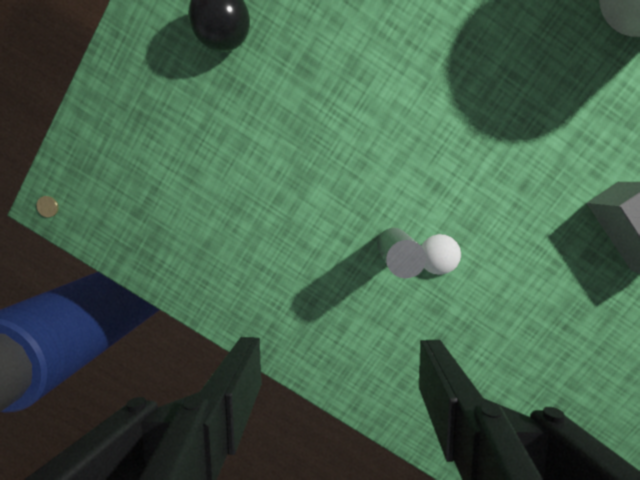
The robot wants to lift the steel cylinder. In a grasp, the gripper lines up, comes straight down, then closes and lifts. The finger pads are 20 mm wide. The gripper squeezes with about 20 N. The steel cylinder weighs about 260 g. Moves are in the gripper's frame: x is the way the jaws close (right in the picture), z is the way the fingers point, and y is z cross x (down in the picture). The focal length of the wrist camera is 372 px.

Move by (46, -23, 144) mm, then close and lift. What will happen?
It's held firmly, and lifts cleanly.
